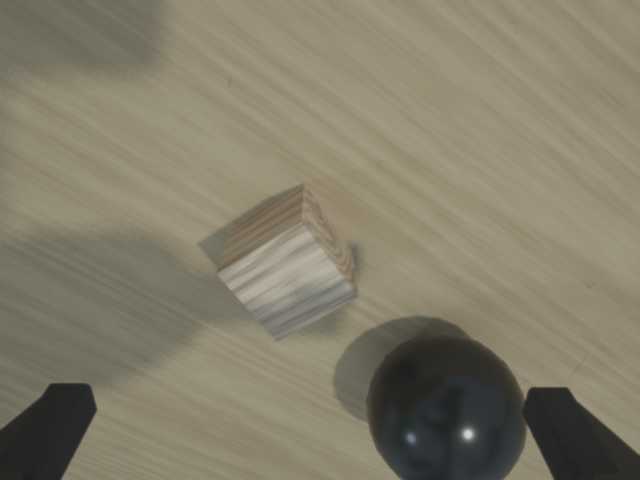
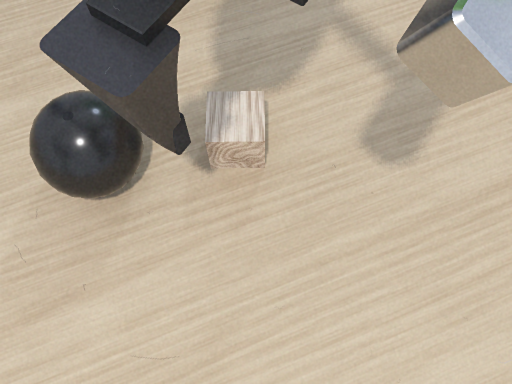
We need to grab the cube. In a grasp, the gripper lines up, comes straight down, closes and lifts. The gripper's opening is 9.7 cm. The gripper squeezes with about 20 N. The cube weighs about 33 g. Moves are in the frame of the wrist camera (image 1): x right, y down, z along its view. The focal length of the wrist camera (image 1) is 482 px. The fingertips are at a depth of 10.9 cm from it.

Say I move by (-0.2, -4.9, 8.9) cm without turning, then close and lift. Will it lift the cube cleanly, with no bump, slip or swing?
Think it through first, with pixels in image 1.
Open fingertips: (191, 206) and (427, 209)
Their height above the table: 0.8 cm
Way in: clear.
The fingers overlap it by 3.0 cm from their tips.
They meet a corner or a slope.
That's too steep for friction to hold.
Answer: No

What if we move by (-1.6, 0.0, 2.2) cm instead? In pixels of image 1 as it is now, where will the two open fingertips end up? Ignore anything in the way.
(72, 370) and (430, 373)

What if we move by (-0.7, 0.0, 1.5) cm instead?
(95, 377) and (472, 380)

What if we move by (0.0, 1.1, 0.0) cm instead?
(96, 444) and (523, 446)

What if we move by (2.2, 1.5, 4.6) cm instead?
(230, 396) and (531, 398)
